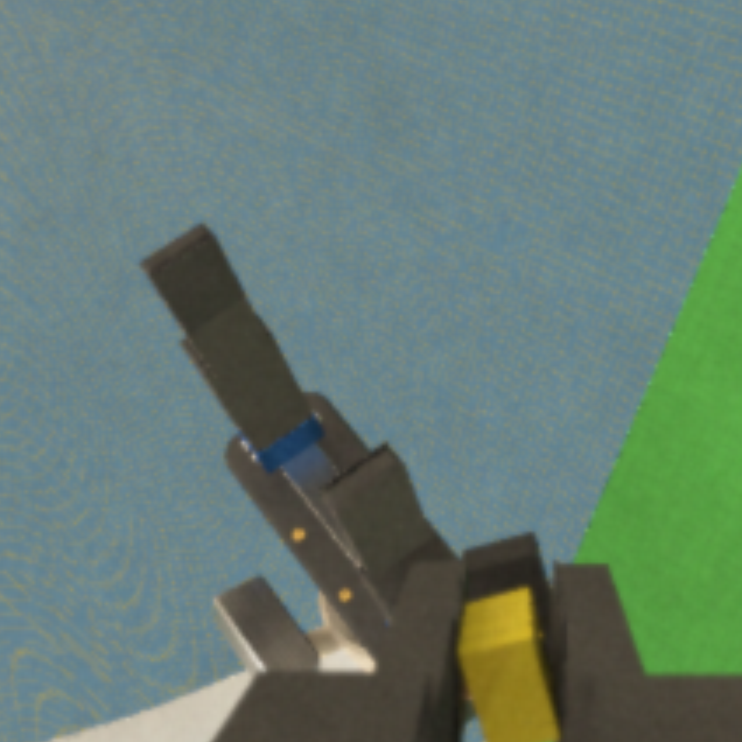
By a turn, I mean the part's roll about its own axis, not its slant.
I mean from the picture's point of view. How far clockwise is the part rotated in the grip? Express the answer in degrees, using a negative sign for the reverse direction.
-16
